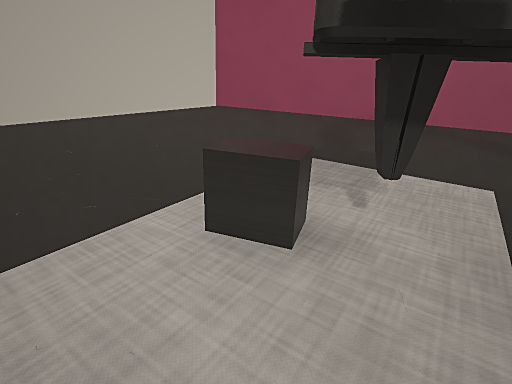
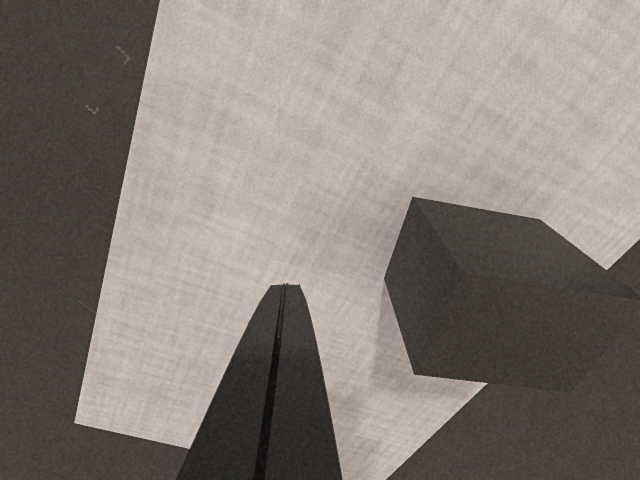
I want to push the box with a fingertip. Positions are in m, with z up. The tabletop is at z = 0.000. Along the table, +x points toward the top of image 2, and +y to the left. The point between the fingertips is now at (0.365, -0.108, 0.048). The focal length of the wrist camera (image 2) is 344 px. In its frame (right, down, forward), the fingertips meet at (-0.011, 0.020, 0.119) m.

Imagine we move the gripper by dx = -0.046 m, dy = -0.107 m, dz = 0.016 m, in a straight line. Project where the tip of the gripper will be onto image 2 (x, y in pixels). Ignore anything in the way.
(576, 416)

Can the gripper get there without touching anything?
No.
